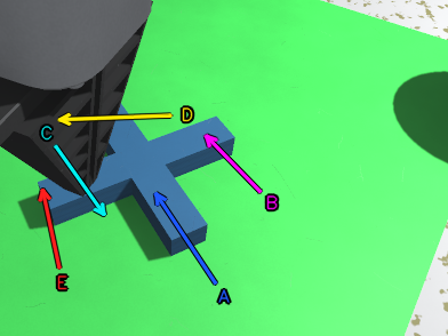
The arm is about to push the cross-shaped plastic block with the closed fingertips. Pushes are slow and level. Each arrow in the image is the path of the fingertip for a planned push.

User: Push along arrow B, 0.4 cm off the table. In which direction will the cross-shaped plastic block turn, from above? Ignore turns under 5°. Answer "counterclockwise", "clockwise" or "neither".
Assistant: counterclockwise
